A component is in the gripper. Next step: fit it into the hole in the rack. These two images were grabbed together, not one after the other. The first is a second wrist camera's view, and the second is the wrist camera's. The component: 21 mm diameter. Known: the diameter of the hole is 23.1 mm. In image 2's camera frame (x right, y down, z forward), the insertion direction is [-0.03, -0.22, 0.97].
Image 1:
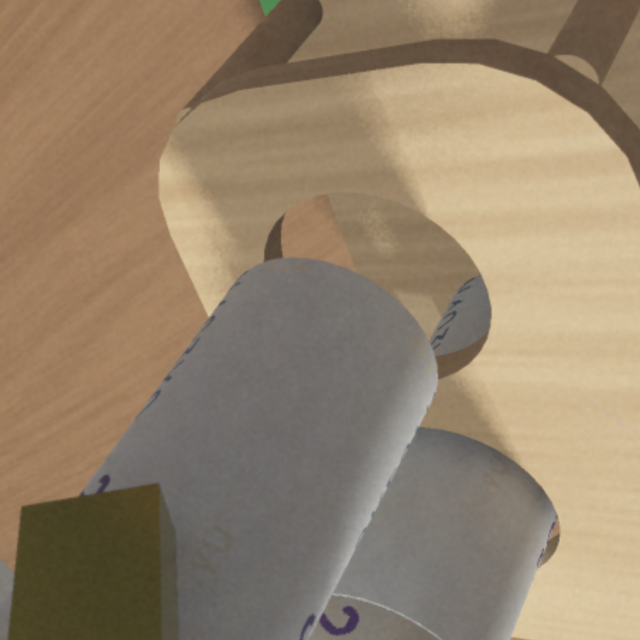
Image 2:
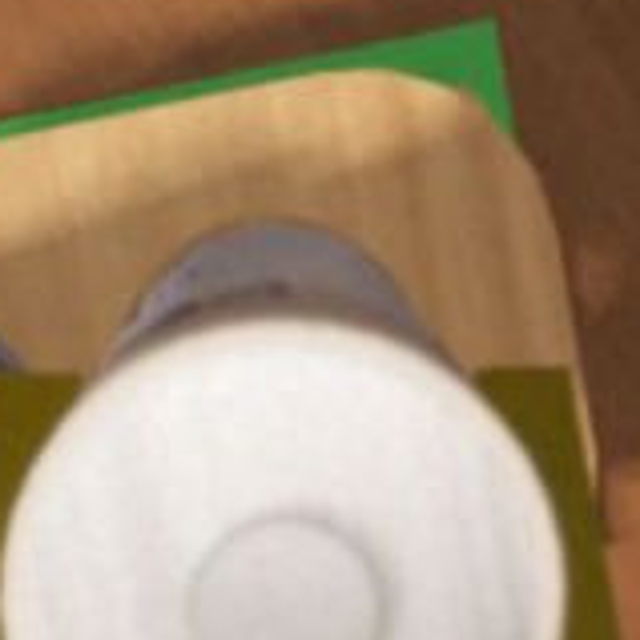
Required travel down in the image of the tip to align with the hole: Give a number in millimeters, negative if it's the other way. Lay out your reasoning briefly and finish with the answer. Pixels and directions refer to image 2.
Tip at (276, 371), hole at (272, 368)
Gap along the axis ≈ 8.7 mm
Pushed straight in, it lands at (276, 357)
Its miss has a component of 10.9 px up in the image
Scale that way ≈ 13.14 px/mm
Offset = 10.9 / 13.14 = 0.8 mm
Answer: 0.8
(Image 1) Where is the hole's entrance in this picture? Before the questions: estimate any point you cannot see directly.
(372, 292)
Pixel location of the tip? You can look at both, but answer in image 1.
(328, 346)
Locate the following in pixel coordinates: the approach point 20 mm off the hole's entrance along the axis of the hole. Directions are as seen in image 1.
(286, 433)
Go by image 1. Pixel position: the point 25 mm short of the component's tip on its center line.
(205, 546)
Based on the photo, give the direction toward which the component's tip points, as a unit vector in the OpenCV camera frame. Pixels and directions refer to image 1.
[0.49, -0.64, 0.60]
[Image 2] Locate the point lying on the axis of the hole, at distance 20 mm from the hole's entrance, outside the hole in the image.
(272, 405)
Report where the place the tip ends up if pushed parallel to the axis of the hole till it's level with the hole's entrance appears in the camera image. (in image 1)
(364, 289)
